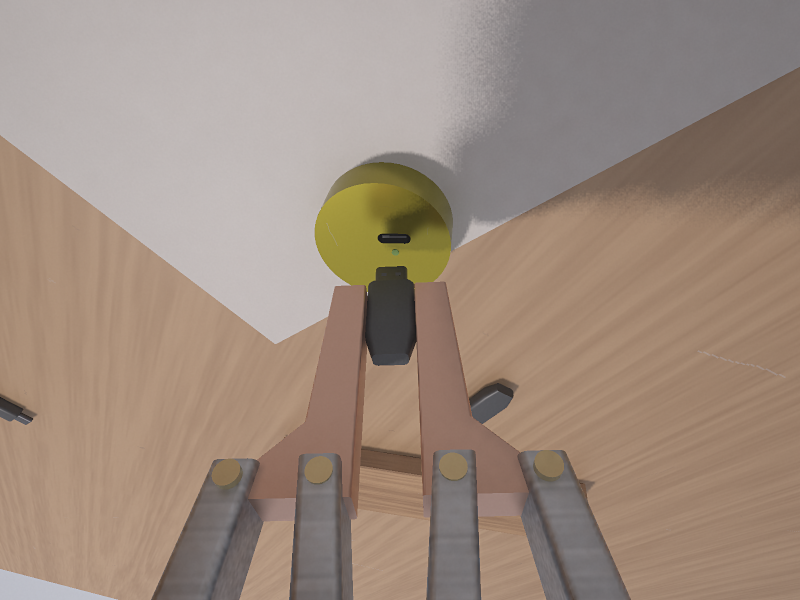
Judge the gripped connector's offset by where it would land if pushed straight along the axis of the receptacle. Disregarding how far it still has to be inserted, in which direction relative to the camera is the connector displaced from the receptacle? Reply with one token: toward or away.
away
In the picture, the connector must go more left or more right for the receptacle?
More left
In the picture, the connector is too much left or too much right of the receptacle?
Too much right
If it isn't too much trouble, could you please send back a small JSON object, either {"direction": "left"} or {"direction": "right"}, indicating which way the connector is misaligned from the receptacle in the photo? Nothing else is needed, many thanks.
{"direction": "right"}
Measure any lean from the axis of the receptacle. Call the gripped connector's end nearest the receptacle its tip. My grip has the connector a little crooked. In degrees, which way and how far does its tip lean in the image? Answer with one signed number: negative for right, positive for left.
7.9°
